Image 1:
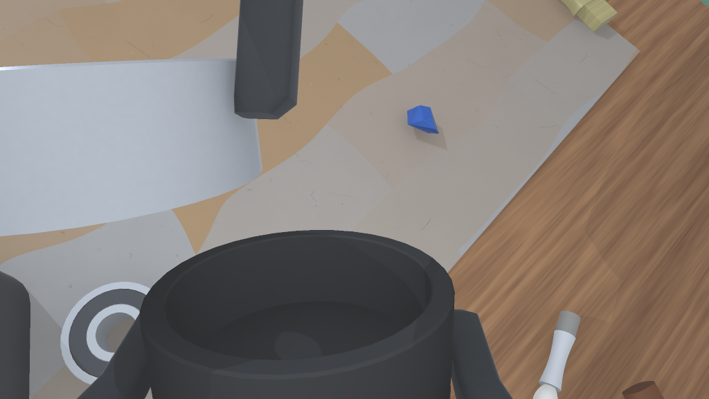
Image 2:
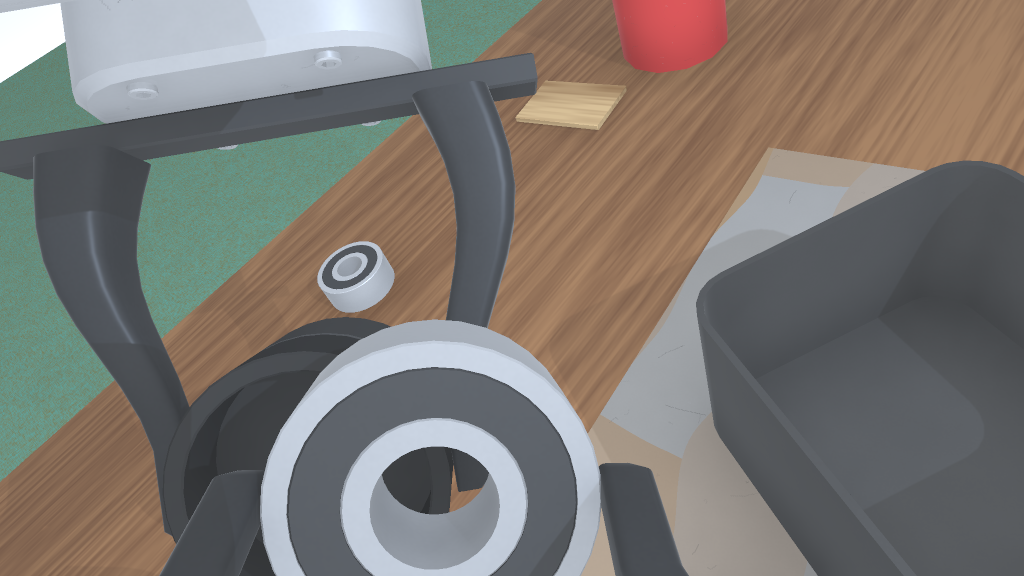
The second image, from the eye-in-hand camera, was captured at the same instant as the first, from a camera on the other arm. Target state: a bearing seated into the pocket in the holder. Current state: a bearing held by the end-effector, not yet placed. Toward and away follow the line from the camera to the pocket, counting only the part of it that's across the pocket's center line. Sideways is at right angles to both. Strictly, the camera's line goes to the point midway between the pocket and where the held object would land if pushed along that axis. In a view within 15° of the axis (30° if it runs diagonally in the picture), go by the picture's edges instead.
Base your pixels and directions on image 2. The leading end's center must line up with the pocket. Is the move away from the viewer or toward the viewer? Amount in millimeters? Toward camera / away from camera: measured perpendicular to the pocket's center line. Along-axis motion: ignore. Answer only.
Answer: away, 20.8 mm
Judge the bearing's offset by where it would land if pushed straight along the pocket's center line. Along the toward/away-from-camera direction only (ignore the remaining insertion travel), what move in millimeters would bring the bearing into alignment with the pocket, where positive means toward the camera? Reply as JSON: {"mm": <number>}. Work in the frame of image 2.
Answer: {"mm": -20.8}
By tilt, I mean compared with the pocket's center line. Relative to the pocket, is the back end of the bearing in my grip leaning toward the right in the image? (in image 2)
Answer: Yes
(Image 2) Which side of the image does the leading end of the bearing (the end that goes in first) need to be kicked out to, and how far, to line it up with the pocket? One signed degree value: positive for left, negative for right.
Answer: -2.9°
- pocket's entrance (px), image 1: [301, 280]
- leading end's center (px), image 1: [108, 185]
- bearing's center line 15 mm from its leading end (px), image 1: [85, 78]
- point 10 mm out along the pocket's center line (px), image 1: [298, 226]
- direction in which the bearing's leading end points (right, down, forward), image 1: [0.07, 0.96, 0.26]
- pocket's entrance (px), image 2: [308, 491]
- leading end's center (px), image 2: [435, 462]
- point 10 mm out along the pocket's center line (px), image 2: [293, 516]
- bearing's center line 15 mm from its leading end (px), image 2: [435, 505]
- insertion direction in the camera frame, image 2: [-0.06, -0.11, 0.99]
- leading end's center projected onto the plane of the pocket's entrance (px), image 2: [441, 422]
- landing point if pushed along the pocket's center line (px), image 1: [129, 307]
